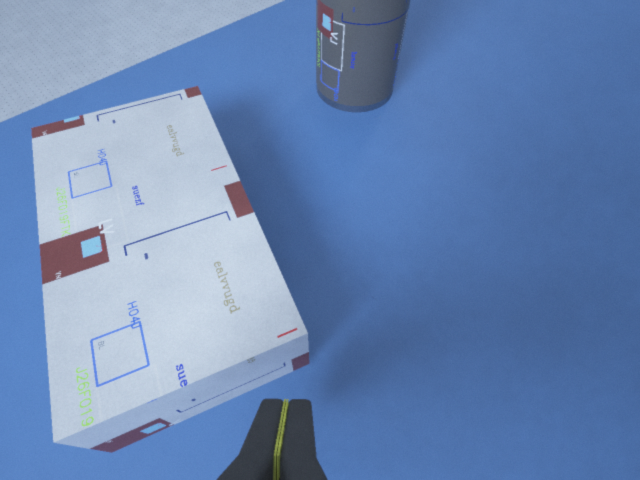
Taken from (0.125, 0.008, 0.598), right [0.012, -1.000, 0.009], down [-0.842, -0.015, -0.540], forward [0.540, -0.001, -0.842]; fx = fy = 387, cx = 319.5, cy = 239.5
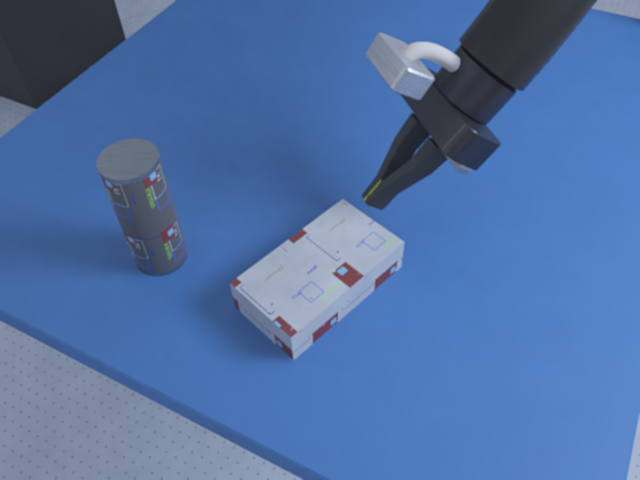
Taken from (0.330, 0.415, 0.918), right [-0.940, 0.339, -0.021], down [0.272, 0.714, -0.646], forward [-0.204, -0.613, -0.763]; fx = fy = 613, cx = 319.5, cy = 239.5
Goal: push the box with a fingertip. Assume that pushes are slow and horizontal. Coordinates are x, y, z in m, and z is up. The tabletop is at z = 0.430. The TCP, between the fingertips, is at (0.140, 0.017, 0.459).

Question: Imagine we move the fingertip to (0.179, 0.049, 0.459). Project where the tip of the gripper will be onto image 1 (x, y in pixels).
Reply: (208, 316)

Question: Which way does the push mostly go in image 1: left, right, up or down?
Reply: up

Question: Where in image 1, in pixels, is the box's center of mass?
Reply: (162, 238)

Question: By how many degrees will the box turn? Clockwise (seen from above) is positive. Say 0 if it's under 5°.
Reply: 0

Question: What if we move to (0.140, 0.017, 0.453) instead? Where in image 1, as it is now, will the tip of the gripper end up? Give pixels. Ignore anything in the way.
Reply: (287, 435)

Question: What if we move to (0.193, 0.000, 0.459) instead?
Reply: (338, 286)

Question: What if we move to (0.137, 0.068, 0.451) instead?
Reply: (137, 442)

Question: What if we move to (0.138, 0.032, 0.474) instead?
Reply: (229, 434)
